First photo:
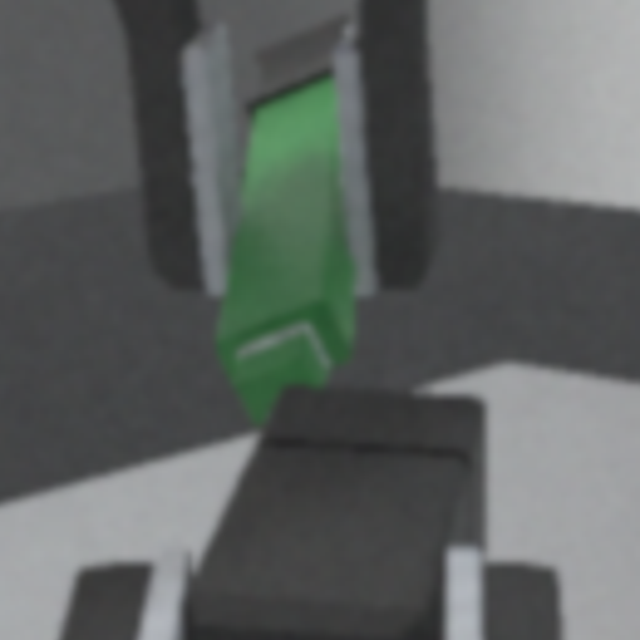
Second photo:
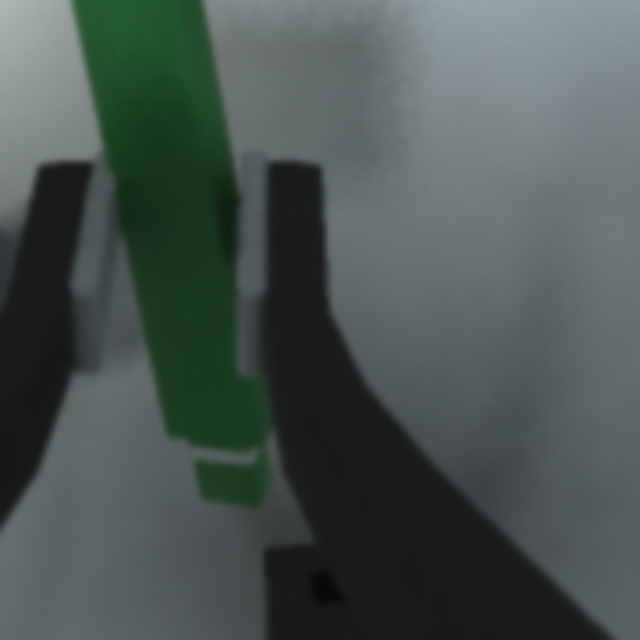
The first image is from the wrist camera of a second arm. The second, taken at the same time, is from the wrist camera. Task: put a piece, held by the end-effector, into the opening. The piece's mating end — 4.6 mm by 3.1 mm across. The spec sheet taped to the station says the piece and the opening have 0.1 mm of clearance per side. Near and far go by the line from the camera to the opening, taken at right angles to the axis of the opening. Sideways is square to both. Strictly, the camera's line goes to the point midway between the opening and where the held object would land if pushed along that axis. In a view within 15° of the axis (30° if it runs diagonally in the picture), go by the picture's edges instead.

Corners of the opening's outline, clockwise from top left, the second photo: (309, 571), (375, 569), (380, 601), (312, 604)
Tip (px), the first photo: (279, 391)
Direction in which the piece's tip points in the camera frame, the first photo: [0.02, 0.37, -0.93]
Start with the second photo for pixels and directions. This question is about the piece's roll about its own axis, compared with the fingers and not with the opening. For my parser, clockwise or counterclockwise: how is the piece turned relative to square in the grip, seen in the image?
clockwise
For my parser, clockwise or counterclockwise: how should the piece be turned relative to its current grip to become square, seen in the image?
counterclockwise
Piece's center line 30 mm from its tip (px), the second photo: (161, 117)
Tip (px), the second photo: (237, 490)
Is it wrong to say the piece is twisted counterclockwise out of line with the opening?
Yes
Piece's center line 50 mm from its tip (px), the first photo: (310, 114)
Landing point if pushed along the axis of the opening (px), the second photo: (238, 590)
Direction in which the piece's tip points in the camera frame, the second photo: [0.17, 0.91, 0.37]
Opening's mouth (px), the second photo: (344, 586)
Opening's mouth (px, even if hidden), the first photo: (384, 468)
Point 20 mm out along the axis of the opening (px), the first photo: (437, 321)
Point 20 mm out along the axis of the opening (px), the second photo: (347, 354)
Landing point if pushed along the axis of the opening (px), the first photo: (247, 460)
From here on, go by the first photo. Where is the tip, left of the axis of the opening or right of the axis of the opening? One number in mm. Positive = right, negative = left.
-7
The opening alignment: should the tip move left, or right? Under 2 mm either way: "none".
Right
